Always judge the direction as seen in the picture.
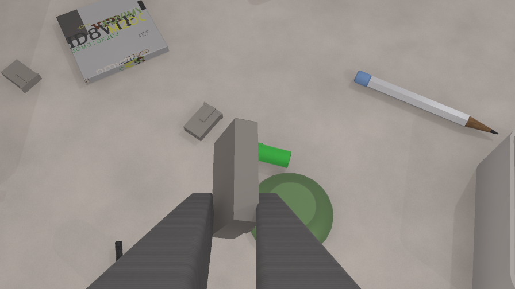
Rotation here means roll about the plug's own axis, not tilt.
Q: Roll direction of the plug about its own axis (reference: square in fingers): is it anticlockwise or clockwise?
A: clockwise
